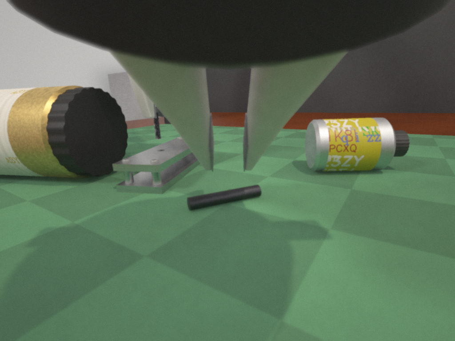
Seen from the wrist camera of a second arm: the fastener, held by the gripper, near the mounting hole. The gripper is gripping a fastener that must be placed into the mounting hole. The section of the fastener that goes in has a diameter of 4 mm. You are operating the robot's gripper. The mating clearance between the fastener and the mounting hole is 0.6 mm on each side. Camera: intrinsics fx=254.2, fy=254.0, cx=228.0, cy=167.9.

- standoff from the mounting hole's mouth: 7.7 mm
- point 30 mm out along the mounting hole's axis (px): [156, 106]
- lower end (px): [158, 139]
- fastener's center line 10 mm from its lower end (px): [156, 124]
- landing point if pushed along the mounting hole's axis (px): [159, 149]
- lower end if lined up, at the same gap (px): [159, 139]
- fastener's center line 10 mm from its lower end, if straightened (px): [156, 124]

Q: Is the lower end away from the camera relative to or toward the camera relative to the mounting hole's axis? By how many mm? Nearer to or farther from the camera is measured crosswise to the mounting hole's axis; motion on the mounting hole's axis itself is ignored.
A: Unclear from this view: somewhere between 0.0 mm and 16.0 mm away. I'd look again from closer, or from another side.
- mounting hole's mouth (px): [161, 150]

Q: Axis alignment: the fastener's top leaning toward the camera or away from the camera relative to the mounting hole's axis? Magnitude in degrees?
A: Can't tell exactly from this view: probably between 22° toward and 20° away. I'd look again from closer, or from another side.
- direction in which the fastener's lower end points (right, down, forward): [0.04, 0.96, 0.28]
